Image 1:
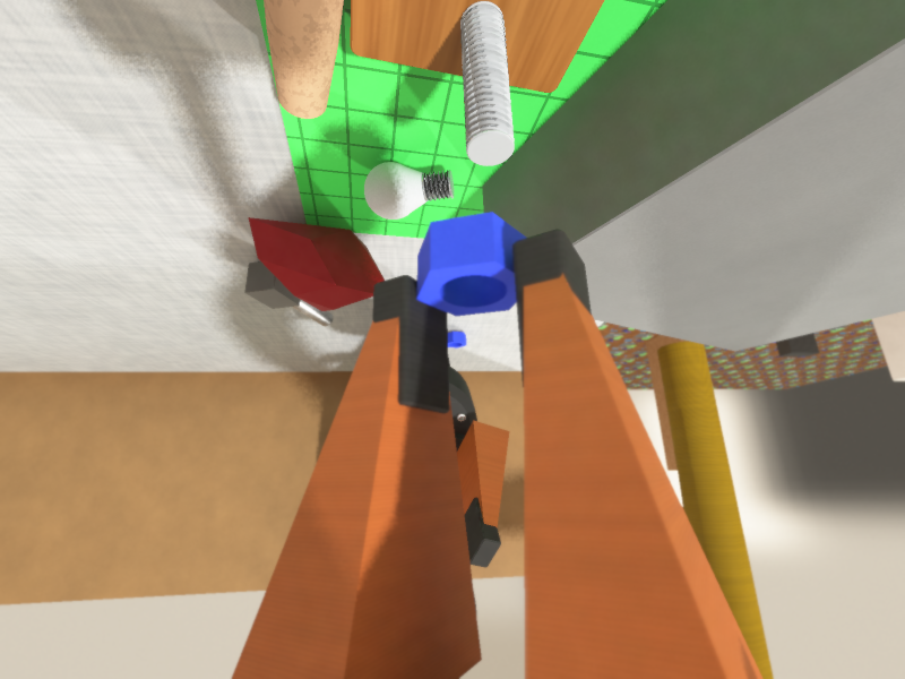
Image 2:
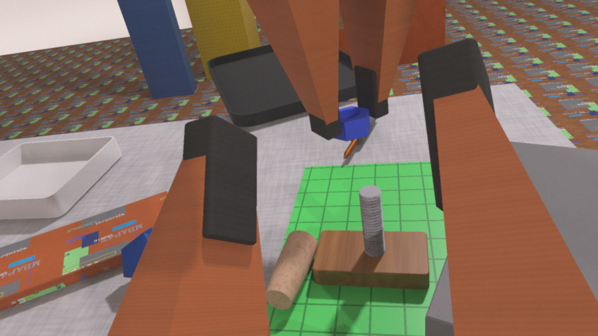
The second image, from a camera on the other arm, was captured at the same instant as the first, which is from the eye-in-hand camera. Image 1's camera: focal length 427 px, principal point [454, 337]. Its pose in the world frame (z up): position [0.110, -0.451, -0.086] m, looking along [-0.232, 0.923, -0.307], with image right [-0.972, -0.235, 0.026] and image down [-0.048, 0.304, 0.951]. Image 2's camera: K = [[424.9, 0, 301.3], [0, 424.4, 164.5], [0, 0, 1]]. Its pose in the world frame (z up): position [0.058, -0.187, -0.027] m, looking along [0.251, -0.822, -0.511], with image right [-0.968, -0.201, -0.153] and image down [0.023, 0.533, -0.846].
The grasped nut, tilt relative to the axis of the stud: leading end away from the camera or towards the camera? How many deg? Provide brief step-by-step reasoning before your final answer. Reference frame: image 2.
If it were straight, the grasped nut would be seen about 63° from end-on
It's seen about 67° from end-on
Its rear end leans 67 - 63 = 4° away from the camera, so its leading end points towards the camera
=> towards, 4 degrees

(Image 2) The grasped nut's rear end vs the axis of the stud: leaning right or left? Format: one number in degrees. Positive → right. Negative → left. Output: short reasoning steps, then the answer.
Leading end at [350, 132]
10 mm back along its center line: [348, 114]
If it were straight, that would be at [348, 114]
The difference has a component of 0.4 px left
At about 2.01 px/mm, that's 0.4 / 2.01 = 0.2 mm
Its rear end leans asin(0.2 / 10) = 1° that way, so its leading end points right
=> -1

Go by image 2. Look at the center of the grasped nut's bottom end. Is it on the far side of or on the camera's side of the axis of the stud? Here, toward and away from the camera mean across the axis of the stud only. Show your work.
Image 2: leading end at [350, 132], stud at [369, 191]
Image 1: leading end at [471, 246], stud at [490, 150]
Let g be the gap along the axis, d the offset away from image 2's camera, and s the offset to the right in image 2
s ≈ -7.0 mm
In image 2 it looks 30.7 mm out along the axis: 0.82 g + 0.58 d + 0.01 s = 30.7
In image 1 it looks 16.8 mm out along the axis: 0.75 g - 0.64 d + 0.15 s = 16.8
Solving: g = 31.3 mm, d = 8.8 mm
=> far side

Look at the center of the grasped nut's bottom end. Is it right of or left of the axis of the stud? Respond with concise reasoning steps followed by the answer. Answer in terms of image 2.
Leading end at [350, 132], stud at [369, 191]
Gap along the axis ≈ 31.3 mm
Pushed straight on, it lands at [355, 182]
Its miss has a component of 13.0 px left
Scale that way ≈ 1.87 px/mm
Offset = 13.0 / 1.87 = 7.0 mm
=> left
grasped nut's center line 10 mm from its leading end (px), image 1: [473, 291]
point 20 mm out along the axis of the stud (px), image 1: [494, 222]
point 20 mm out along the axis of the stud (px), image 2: [366, 159]
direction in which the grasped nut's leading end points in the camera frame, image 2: [0.17, 0.88, 0.45]
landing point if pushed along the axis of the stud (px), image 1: [466, 118]

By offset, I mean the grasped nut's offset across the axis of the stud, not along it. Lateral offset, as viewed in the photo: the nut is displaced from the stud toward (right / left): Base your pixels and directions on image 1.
Left

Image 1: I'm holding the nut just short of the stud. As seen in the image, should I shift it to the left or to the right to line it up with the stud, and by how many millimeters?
To the right, 5.1 mm
